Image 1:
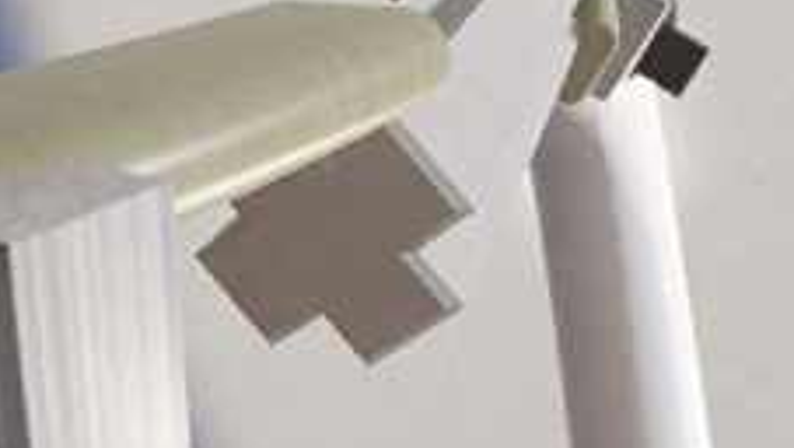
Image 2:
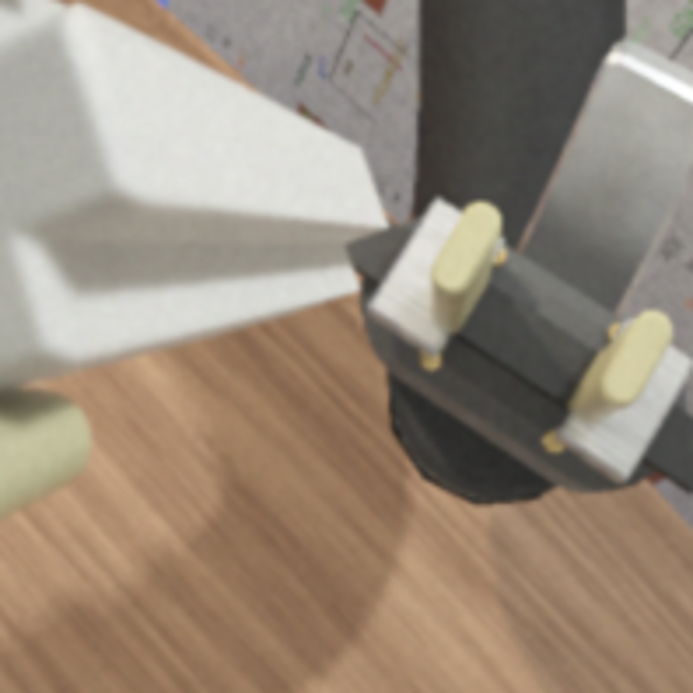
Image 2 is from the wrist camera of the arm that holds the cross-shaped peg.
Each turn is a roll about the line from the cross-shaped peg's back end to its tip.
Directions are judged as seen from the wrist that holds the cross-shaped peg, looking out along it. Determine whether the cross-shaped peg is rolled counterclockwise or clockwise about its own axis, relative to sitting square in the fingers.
counterclockwise

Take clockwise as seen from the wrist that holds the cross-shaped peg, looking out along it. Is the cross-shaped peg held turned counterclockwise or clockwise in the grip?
counterclockwise
